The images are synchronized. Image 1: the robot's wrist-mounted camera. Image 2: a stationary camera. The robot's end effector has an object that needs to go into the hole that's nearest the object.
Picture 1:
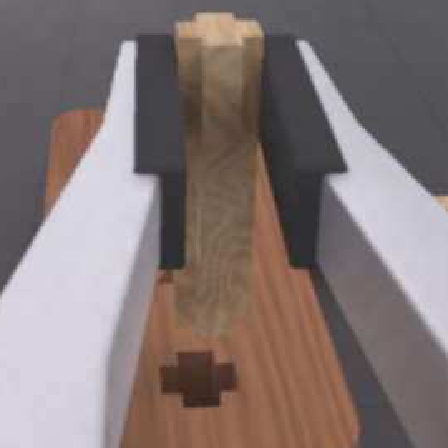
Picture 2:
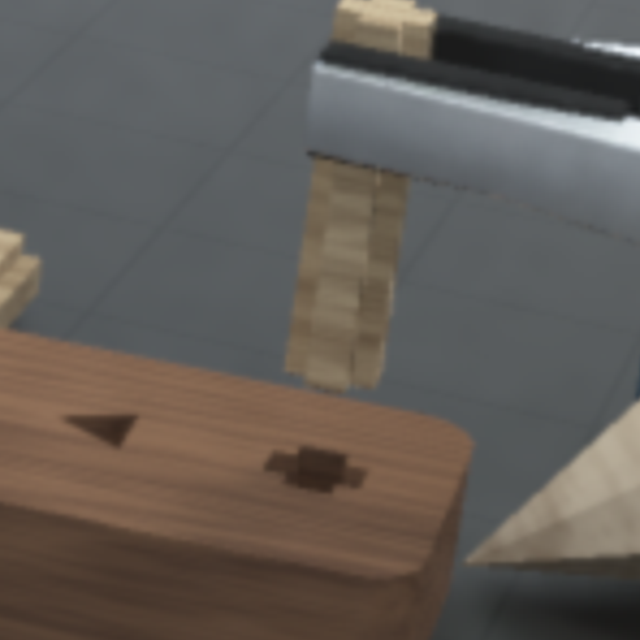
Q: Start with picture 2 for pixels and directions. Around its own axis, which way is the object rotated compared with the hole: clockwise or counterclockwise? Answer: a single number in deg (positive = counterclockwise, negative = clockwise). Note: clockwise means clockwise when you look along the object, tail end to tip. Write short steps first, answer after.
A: Across its tip, its midline runs from x=288, y=364 to x=377, y=382
Matched to the hole, that would run from x=288, y=364 to x=377, y=382
So it's rolled about 0°
Final answer: 0

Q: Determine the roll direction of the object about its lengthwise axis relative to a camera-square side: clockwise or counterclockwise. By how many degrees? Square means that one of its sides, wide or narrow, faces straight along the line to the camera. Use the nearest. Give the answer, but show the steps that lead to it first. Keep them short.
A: Across its tip, its midline runs from x=288, y=364 to x=377, y=382
Square to the camera, that would run from x=287, y=366 to x=378, y=380
So it's rolled about 8° clockwise
Final answer: Clockwise, 8°

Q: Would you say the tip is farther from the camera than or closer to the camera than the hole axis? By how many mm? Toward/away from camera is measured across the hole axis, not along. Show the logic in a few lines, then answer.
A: Picture 2: tip at x=332, y=373, hole at x=316, y=469
Picture 1: tip at x=209, y=314, hole at x=198, y=378
Let g be the gap along the axis, d the offset away from picture 2's camera, and s the offset to the right in picture 2
s ≈ 0.3 mm
In picture 2 it looks 12.7 mm out along the axis: 0.91 g + 0.42 d = 12.7
In picture 1 it looks 1.5 mm across the axis (right is positive): 0.97 d + 0.26 s = 1.5
Solving: g = 13.3 mm, d = 1.5 mm
Final answer: Farther, 1.5 mm
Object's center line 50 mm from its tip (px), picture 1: x=218, y=30
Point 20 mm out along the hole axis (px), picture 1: x=201, y=280
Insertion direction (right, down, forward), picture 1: [-0.01, 0.93, 0.37]
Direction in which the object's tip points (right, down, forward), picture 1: [-0.01, 0.93, 0.37]
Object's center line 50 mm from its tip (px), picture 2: x=385, y=12
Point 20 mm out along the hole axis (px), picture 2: x=336, y=330
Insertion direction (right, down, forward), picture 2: [-0.14, 0.91, 0.39]
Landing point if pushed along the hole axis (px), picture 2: x=319, y=465
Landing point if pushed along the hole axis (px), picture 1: x=207, y=378
